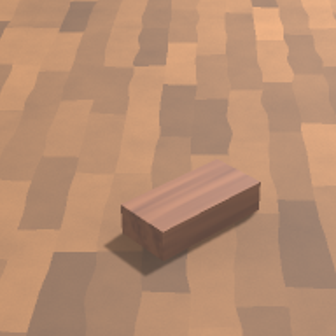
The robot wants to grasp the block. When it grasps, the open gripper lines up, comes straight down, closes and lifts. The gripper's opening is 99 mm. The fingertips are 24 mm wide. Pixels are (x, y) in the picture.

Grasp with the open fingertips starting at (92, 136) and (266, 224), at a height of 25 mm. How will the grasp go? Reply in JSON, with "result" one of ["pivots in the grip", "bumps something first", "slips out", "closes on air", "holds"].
{"result": "closes on air"}
